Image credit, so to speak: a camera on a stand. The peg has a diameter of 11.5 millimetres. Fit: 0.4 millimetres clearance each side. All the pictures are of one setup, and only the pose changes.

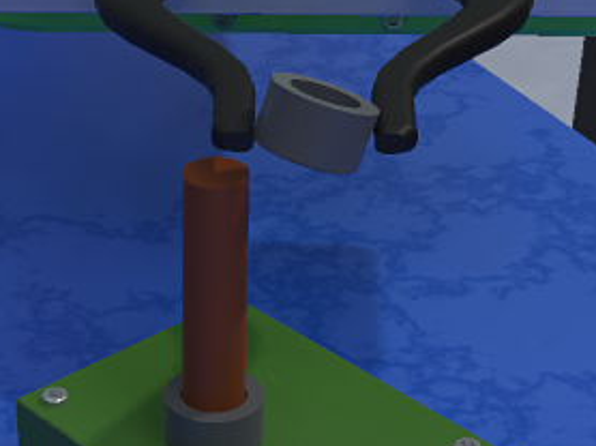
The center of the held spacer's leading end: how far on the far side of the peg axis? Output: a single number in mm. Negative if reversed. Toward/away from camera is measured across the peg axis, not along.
-4.0

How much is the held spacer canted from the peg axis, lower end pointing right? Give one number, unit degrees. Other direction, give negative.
-17
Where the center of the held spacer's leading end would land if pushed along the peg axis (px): (303, 185)
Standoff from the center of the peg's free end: 5.8 mm

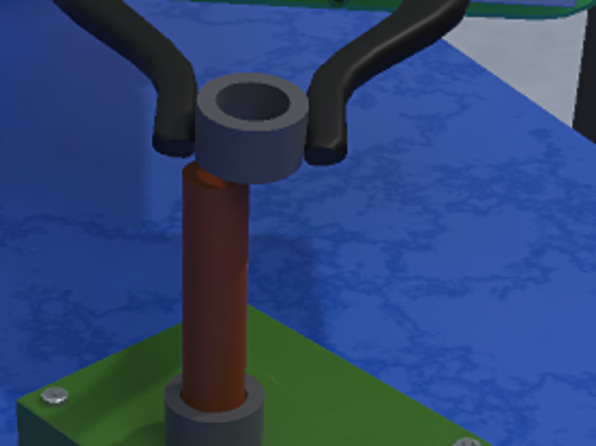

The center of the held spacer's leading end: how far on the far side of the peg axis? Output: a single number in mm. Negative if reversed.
1.1

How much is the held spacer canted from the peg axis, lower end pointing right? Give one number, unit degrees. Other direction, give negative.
-3
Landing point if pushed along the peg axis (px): (248, 169)
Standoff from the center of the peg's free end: 2.7 mm

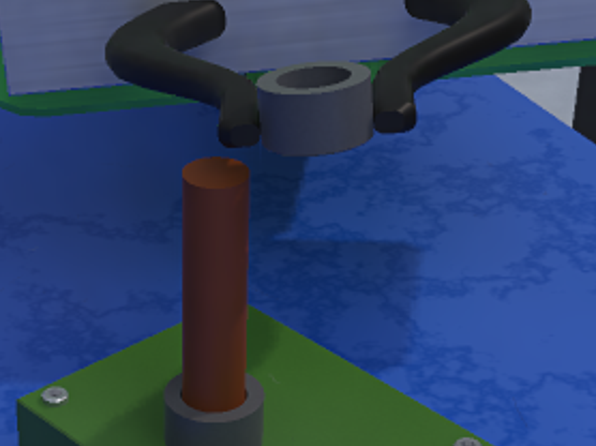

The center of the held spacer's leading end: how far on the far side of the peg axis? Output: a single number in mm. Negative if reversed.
-2.0

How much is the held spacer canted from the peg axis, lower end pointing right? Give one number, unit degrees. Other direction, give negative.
6
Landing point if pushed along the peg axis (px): (316, 179)
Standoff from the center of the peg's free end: 7.4 mm

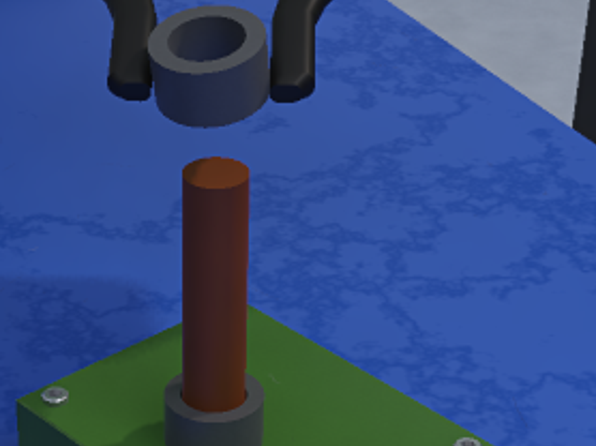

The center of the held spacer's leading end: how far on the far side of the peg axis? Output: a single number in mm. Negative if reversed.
-8.4

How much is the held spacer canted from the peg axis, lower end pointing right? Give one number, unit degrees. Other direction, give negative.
6
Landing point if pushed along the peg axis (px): (212, 196)
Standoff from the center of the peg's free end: 18.1 mm

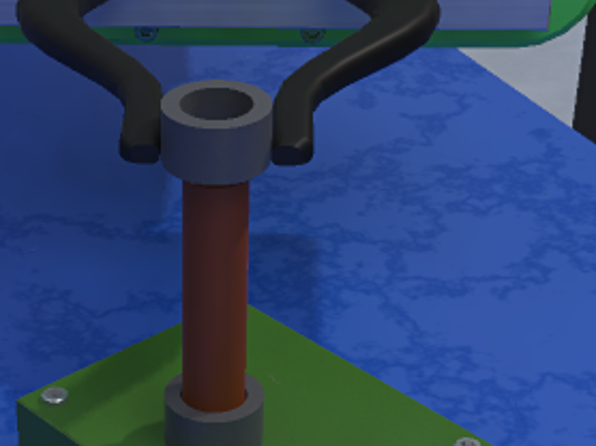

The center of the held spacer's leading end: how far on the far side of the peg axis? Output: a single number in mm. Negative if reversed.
0.0

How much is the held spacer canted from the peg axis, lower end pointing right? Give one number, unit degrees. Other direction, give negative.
0
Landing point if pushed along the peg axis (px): (215, 172)
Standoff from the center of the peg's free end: 2.2 mm
